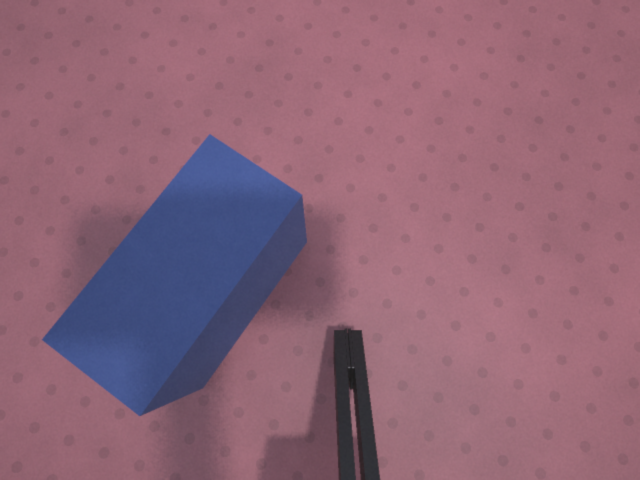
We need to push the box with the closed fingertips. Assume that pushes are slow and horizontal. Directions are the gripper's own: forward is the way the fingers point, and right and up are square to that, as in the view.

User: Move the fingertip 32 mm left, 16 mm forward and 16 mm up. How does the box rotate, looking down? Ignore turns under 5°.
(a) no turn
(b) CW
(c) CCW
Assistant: c
